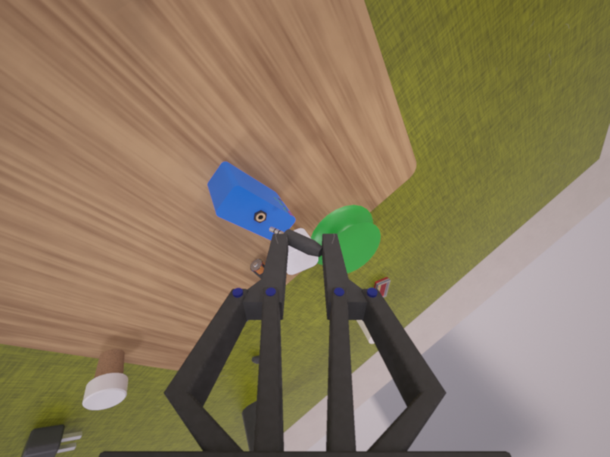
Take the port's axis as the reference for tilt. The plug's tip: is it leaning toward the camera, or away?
toward
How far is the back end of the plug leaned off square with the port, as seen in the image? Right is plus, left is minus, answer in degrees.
29°
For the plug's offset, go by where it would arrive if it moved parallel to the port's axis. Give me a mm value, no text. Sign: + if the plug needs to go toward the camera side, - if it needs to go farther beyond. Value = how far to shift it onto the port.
4.1
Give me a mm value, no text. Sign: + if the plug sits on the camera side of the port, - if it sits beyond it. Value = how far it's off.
-4.1
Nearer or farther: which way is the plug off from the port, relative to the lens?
Farther
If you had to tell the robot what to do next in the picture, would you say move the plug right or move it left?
I'd say move it left.
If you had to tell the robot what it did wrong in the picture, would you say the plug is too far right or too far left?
I'd say it's too far right.
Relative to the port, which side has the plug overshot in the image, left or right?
Right
